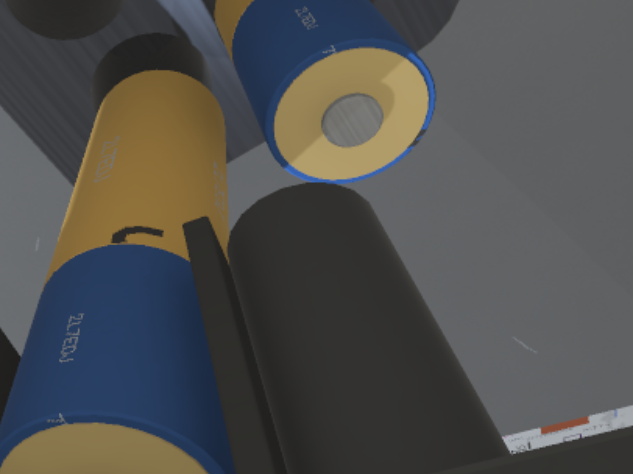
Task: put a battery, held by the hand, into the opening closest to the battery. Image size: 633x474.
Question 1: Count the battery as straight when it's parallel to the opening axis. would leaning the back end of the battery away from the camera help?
yes
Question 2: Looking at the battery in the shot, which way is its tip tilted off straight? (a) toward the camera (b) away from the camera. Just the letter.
b
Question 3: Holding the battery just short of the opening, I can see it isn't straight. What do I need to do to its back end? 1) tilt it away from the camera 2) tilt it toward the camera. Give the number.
1
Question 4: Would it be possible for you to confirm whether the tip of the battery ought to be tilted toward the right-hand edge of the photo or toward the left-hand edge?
It ought to be tilted toward the left-hand edge.
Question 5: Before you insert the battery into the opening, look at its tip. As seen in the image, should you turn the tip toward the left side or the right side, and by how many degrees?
The left side, 8 degrees
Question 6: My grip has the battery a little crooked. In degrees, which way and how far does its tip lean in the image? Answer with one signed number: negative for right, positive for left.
-8°
